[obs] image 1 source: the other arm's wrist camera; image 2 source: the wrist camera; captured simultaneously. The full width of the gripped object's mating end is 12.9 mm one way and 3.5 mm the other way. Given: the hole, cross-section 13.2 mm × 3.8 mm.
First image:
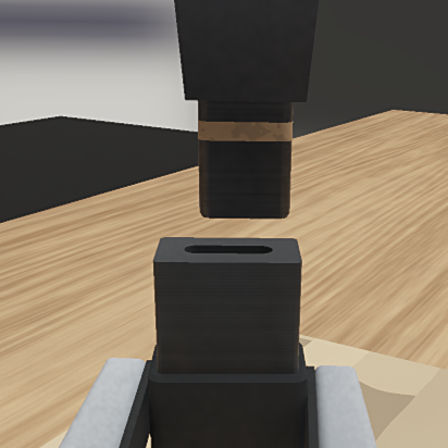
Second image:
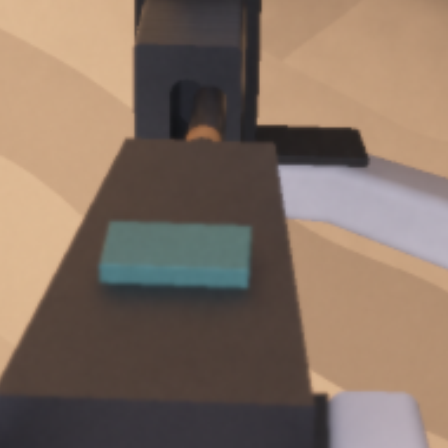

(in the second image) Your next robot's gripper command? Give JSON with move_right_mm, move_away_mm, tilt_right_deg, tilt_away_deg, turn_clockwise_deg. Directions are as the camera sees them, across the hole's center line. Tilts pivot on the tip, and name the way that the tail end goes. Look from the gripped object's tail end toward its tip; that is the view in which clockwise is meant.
{"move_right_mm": -2.5, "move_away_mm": 2.7, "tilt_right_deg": 1, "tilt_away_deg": 0, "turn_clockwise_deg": 0}
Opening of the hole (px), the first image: (228, 249)
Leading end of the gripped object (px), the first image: (244, 215)
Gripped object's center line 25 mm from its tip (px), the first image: (246, 29)
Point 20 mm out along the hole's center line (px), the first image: (228, 112)
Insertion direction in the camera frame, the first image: [-0.02, 0.93, 0.37]
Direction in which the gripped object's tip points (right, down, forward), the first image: [-0.02, 0.93, 0.36]
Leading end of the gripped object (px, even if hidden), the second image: (209, 138)
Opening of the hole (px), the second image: (187, 133)
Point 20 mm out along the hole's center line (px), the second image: (175, 218)
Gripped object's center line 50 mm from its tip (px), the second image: (173, 402)
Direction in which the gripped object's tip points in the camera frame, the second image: [0.02, -0.49, 0.87]
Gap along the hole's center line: 6.0 mm
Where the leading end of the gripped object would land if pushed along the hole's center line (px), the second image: (212, 115)
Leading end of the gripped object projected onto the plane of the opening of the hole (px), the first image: (244, 255)
